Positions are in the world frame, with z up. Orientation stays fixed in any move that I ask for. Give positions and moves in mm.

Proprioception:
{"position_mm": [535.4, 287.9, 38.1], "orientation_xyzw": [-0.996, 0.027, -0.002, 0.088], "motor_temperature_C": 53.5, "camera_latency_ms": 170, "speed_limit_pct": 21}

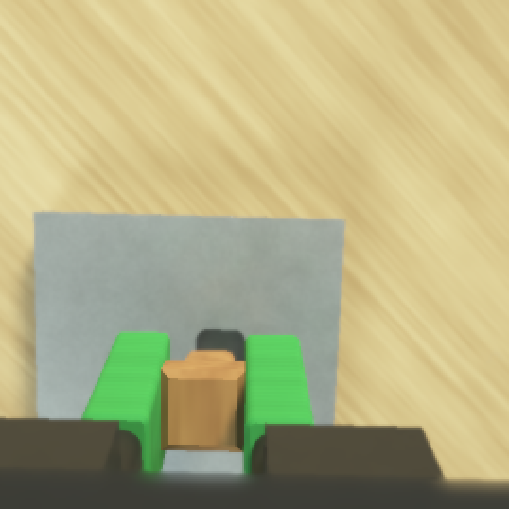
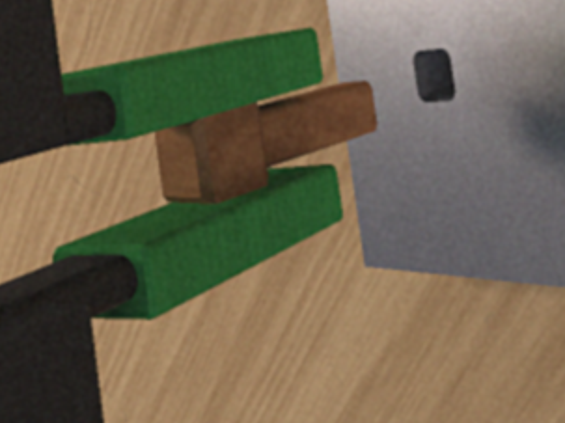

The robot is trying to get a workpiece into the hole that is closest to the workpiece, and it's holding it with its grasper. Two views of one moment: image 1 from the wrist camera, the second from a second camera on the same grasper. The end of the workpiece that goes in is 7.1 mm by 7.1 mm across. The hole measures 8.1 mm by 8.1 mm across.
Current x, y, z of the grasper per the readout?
[535.4, 287.9, 38.1]
